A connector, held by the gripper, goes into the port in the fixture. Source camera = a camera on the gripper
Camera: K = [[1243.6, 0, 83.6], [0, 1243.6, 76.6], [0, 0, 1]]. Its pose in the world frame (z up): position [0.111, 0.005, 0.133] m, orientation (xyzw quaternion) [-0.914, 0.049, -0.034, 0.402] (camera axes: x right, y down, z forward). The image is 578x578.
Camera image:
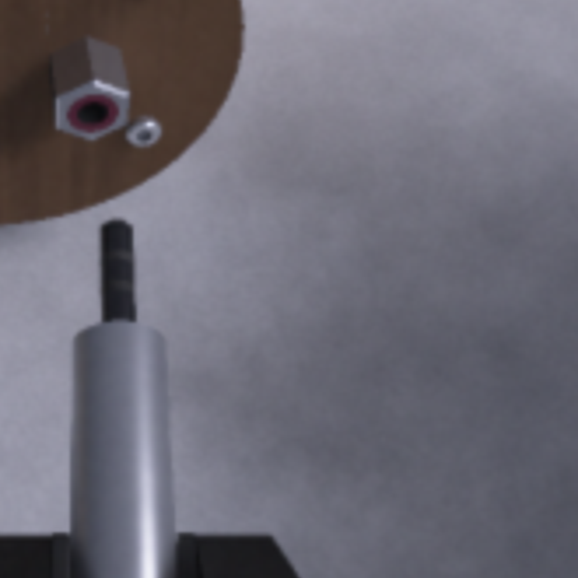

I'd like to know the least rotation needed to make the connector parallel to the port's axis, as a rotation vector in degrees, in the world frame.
[-7, 0, 7]

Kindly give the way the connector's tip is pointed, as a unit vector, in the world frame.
[0.11, 0.99, 0.12]

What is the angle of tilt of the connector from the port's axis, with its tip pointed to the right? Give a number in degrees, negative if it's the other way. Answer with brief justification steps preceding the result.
Tip at (116, 225)
30 mm back along its center line: (122, 506)
If it were straight, that would be at (163, 486)
The difference has a component of 44.4 px to the left
At about 11.37 px/mm, that's 44.4 / 11.37 = 3.9 mm
Its rear end leans asin(3.9 / 30) = 7° that way, so its tip points to the right
So: 7
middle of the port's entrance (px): (93, 113)
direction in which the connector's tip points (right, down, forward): [0.00, -0.76, 0.65]
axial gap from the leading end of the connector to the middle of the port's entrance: 17.4 mm
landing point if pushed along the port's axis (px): (95, 109)
